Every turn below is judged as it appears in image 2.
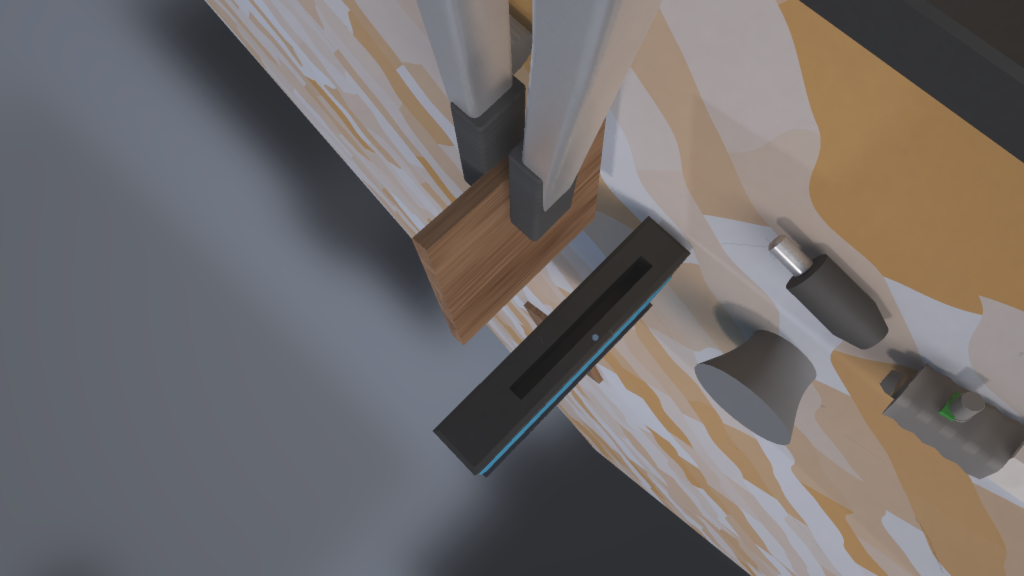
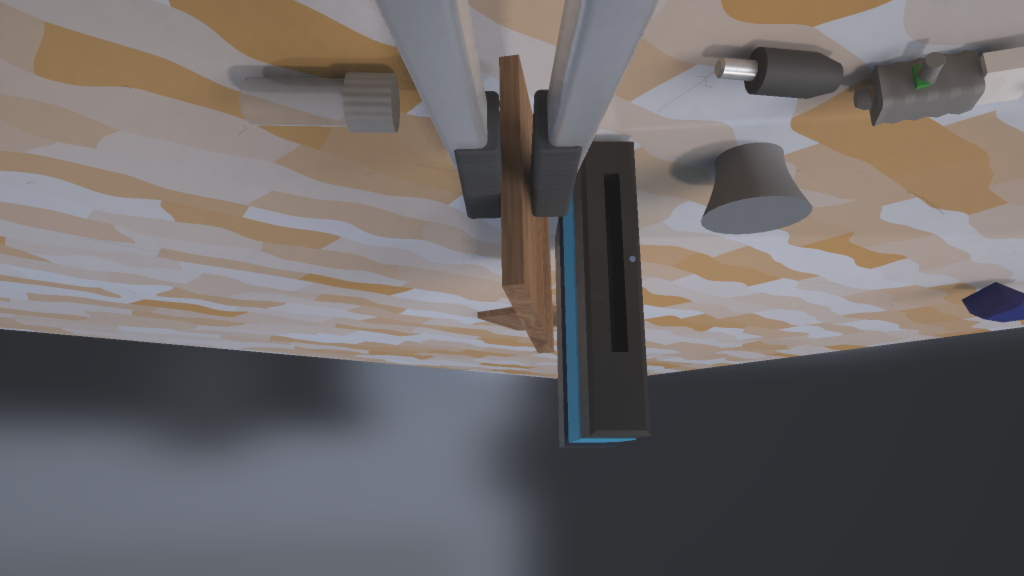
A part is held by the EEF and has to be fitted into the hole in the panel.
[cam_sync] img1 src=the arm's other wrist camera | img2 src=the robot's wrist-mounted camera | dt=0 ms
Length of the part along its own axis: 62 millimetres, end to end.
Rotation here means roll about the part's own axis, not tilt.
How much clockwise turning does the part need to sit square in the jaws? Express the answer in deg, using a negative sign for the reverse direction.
0

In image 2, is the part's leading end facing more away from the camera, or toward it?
away
